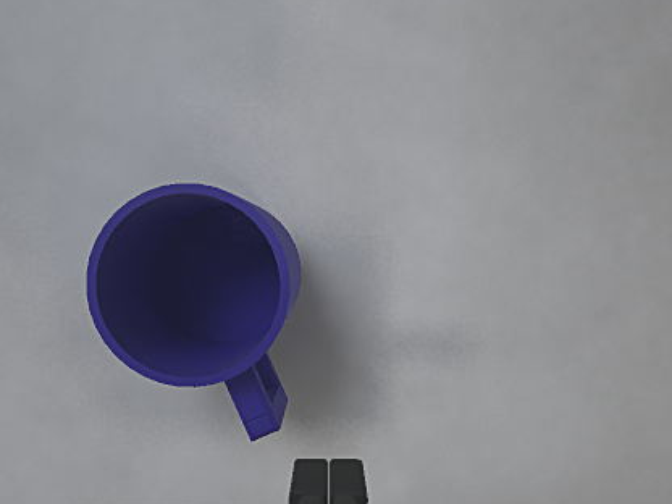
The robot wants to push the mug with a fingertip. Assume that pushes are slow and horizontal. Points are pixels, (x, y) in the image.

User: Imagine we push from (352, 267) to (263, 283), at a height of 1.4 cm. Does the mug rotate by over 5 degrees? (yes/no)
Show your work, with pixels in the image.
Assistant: In the image, it goes mostly left.
The center of mass is at (219, 291). Projected to the push's height, it's at (227, 287).
The push's line passes through the center of mass.
Pushing left, through the center of mass, slides it with almost no turn.
Answer: no
